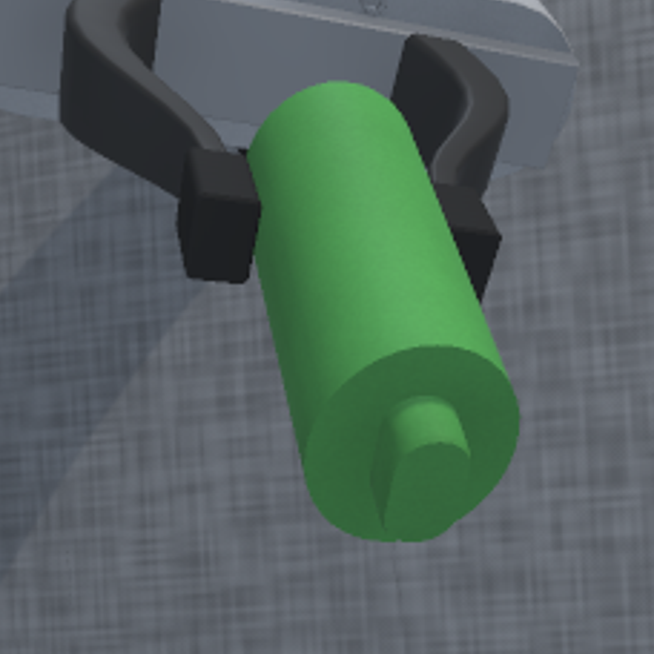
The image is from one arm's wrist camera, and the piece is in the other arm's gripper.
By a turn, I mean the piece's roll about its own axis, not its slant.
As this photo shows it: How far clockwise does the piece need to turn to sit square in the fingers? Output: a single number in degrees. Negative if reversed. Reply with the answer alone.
+5.5
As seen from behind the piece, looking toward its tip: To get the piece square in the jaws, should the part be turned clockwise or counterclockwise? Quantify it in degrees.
Counterclockwise, 5.5°
